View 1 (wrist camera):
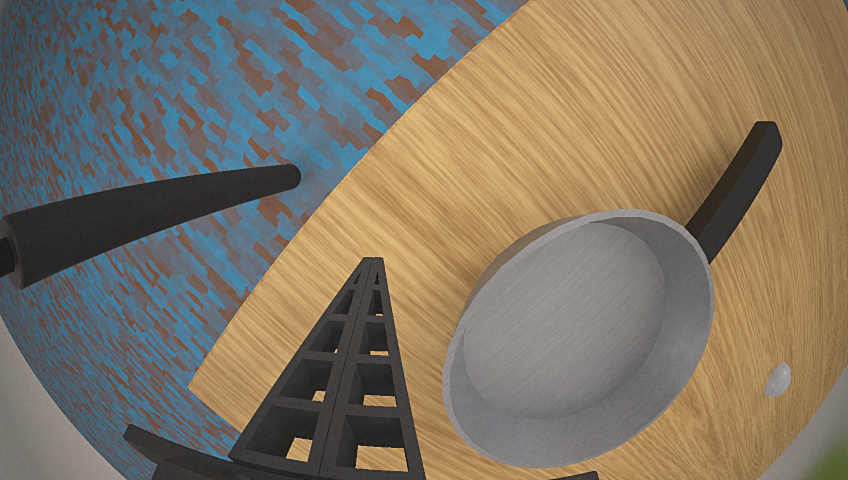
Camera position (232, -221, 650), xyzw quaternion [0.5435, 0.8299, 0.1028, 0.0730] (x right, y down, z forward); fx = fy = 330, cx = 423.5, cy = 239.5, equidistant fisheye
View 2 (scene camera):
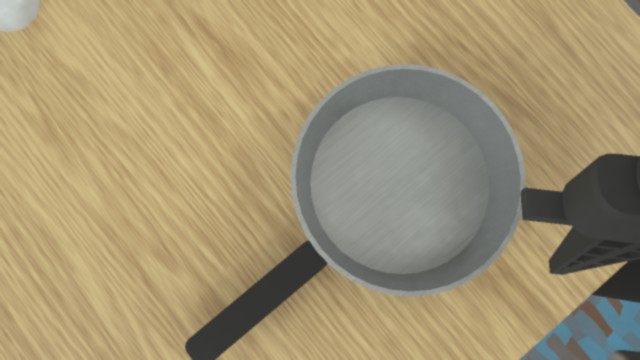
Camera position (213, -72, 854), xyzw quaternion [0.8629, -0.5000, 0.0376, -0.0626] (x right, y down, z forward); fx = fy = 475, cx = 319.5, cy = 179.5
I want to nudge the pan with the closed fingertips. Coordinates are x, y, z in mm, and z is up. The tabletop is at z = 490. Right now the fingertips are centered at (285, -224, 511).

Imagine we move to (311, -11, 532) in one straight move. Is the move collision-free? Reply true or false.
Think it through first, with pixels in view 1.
Path of the gripper's tip: (374, 265) to (668, 423)
Height above the table: 21 mm to 42 mm
After 33 mm, a finger hits the pan at (454, 337).
Answer: false

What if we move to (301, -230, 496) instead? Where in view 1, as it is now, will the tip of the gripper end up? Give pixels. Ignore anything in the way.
(355, 277)

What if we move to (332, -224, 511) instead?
(342, 345)
